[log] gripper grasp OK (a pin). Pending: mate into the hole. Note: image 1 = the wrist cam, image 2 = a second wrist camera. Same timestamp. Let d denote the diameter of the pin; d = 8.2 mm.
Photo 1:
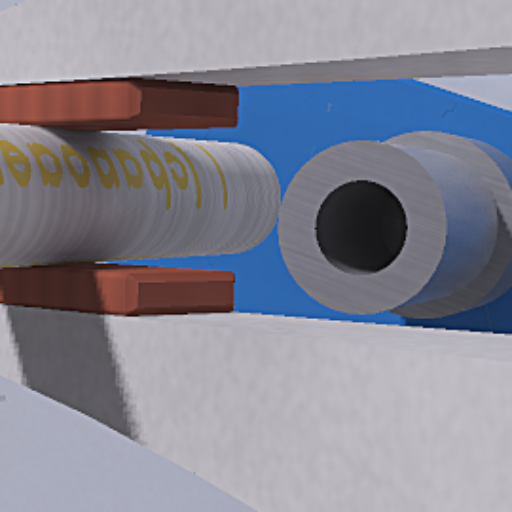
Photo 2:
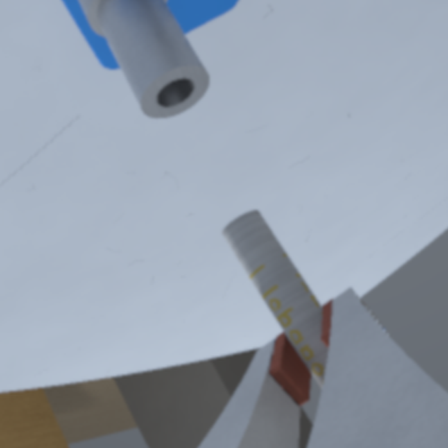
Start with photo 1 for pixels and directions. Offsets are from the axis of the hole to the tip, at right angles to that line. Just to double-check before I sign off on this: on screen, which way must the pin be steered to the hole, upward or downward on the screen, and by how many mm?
Downward, 2.4 mm
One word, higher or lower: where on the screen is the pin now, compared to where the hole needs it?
higher
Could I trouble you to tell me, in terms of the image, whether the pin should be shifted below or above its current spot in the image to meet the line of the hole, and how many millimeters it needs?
Below, 2.4 mm
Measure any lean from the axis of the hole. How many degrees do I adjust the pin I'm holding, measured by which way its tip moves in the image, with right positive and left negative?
-5°
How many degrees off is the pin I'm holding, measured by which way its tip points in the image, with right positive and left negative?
5°
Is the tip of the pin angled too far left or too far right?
Too far right
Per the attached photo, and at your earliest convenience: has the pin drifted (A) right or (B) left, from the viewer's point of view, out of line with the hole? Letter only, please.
B
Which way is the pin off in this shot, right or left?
It's off to the left.
